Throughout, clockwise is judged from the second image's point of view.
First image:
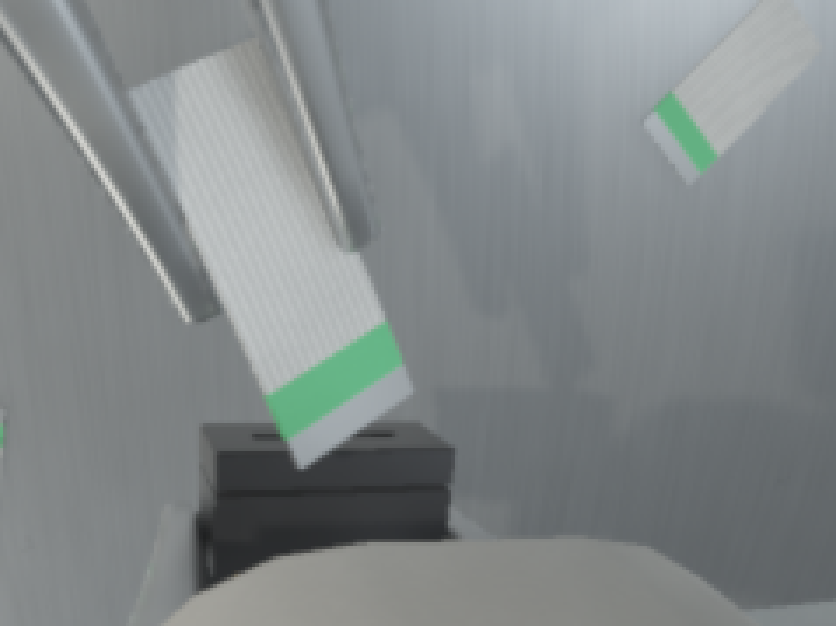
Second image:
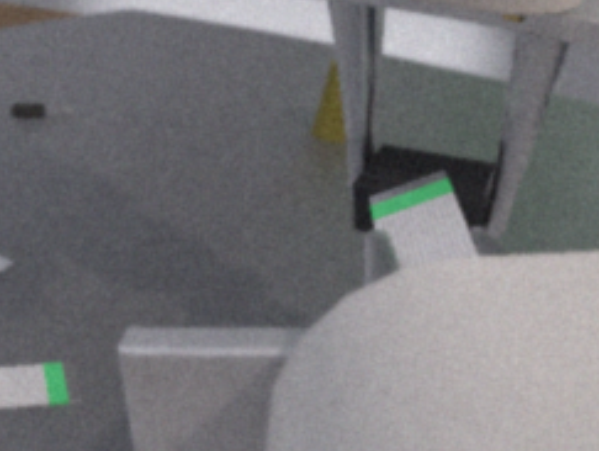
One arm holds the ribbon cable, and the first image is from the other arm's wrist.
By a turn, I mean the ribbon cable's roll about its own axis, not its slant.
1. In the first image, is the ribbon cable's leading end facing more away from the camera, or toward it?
Away
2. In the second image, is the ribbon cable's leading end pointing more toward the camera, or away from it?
Away
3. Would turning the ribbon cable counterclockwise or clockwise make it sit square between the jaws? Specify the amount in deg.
22° clockwise
